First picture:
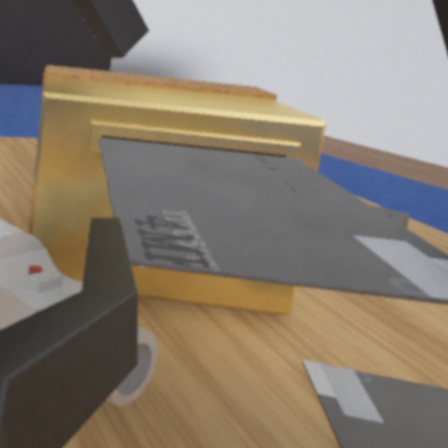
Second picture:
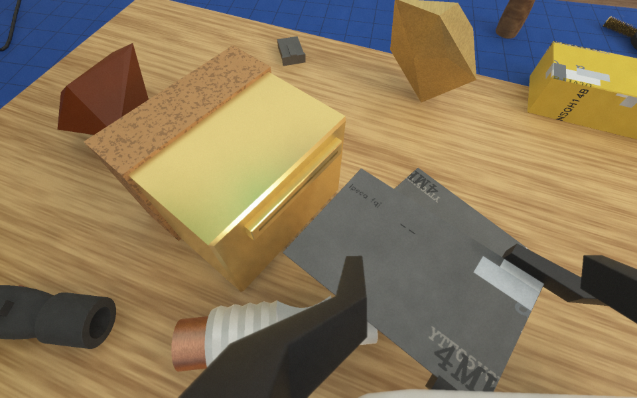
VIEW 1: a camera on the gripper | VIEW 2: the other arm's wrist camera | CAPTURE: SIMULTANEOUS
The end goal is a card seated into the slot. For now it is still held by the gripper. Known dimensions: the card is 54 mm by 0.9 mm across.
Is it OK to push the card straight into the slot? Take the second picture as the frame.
Not yet. Move the card 0.9 mm up in the image and 3.4 mm away from the camera. Then guide it straight in.
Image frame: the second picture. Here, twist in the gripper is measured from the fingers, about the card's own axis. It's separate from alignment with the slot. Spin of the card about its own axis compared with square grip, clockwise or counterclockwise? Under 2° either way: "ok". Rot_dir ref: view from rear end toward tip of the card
Clockwise
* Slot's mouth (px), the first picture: (192, 148)
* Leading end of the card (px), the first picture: (196, 149)
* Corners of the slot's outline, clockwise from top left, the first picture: (102, 135), (285, 154), (284, 161), (101, 141)
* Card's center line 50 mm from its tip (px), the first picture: (247, 205)
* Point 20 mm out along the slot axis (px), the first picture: (206, 163)
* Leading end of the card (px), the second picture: (324, 207)
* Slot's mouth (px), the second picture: (301, 188)
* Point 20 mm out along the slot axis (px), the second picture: (335, 212)
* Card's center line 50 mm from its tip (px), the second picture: (425, 279)
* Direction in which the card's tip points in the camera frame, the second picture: [-0.77, -0.55, 0.32]
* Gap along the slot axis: 15.5 mm
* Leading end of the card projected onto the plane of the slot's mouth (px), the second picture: (297, 188)
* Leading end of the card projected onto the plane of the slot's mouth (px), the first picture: (185, 138)
